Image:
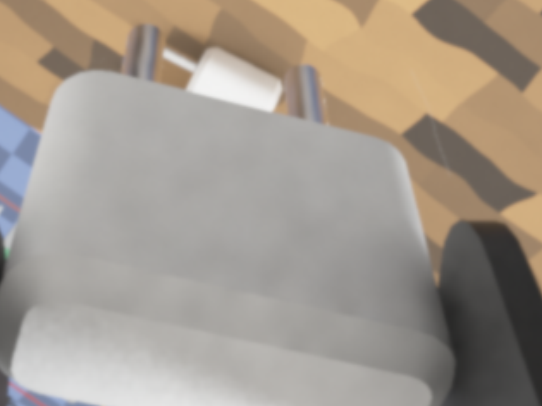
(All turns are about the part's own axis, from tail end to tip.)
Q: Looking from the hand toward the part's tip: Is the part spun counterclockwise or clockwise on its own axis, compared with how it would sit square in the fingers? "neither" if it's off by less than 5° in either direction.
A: Clockwise

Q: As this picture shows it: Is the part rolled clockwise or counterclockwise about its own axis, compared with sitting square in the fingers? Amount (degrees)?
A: Clockwise, 16°

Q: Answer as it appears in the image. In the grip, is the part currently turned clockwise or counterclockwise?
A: Clockwise
